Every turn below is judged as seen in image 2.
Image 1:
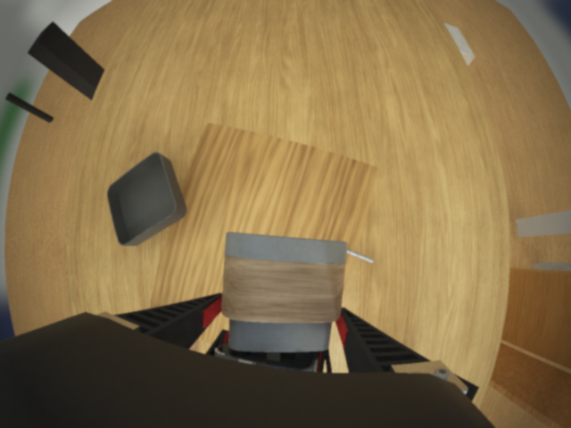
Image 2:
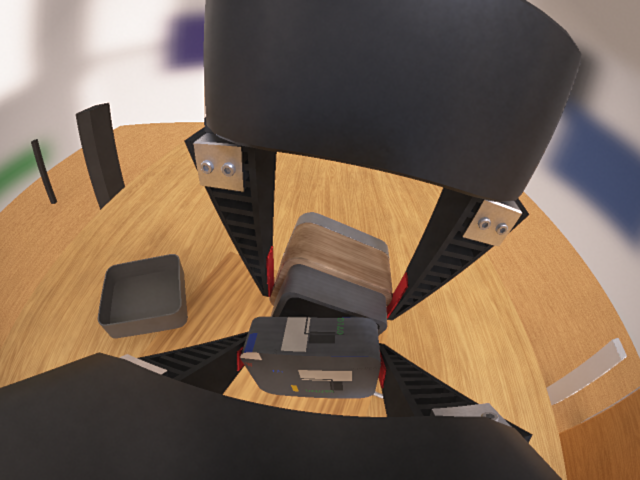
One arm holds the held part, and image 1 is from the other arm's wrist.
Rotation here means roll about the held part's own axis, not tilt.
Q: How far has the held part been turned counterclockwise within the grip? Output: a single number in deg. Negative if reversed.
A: 5
